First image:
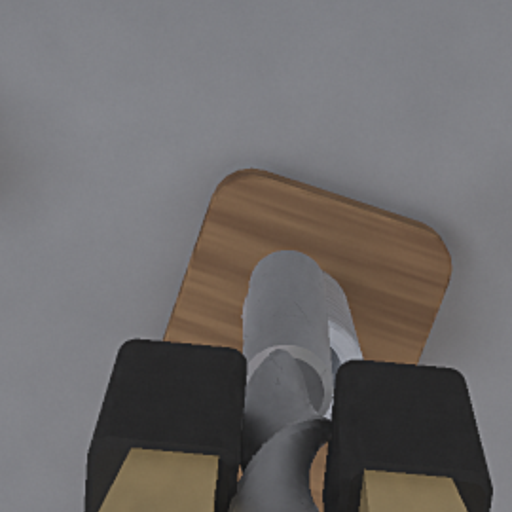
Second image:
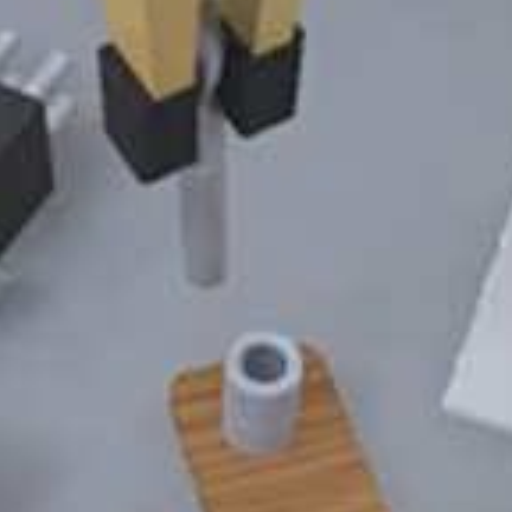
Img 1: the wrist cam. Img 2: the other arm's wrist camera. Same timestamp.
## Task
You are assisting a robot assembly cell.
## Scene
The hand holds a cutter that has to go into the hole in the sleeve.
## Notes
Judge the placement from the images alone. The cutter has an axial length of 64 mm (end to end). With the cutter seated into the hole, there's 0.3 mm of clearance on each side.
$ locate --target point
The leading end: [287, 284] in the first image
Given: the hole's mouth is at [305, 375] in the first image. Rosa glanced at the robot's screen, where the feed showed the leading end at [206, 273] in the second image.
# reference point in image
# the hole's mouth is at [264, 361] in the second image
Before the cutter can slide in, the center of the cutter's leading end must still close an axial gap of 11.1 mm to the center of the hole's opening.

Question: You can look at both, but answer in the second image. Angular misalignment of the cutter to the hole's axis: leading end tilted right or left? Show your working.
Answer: Leading end at [206, 273]
30 mm back along its center line: [200, 146]
If it were straight, that would be at [209, 143]
The difference has a component of 8.8 px left
At about 7.48 px/mm, that's 8.8 / 7.48 = 1.2 mm
Its back end leans asin(1.2 / 30) = 2° that way, so its leading end points right
=> right

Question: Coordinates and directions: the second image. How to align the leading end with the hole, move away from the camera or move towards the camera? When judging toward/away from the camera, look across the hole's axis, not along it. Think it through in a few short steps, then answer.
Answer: The second image: leading end at [206, 273], hole at [264, 361]
The first image: leading end at [287, 284], hole at [305, 375]
Let g be the gap along the axis, d the offset away from the second image's camera, and s the offset to the right in the second image
s ≈ -9.7 mm
In the second image it looks 12.5 mm out along the axis: 0.53 g + 0.85 d + 0.04 s = 12.5
In the first image it looks -8.3 mm out along the axis: 0.34 g - 0.63 d + 0.7 s = -8.3
Solving: g = 11.0 mm, d = 8.3 mm
=> towards

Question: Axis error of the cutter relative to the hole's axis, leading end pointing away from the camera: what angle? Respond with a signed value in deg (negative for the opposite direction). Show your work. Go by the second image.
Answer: If it were straight, the cutter would be seen about 36° from end-on
It's seen about 35° from end-on
Its back end leans 36 - 35 = 1° towards the camera, so its leading end points away from the camera
=> +1

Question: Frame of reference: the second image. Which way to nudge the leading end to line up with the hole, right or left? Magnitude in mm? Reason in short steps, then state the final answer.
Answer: Leading end at [206, 273], hole at [264, 361]
Gap along the axis ≈ 11.1 mm
Pushed straight in, it lands at [205, 313]
Its miss has a component of 61.6 px left
Scale that way ≈ 6.37 px/mm
Offset = 61.6 / 6.37 = 9.7 mm
=> 9.7 mm right
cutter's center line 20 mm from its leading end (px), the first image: [286, 354]
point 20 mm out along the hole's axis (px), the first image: [317, 452]
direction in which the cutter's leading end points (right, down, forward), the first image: [0.03, -0.25, 0.97]
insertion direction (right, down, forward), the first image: [-0.02, -0.25, 0.97]
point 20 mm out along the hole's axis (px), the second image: [271, 287]
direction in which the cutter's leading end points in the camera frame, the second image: [0.04, 0.57, 0.82]
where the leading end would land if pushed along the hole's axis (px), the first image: [282, 253]
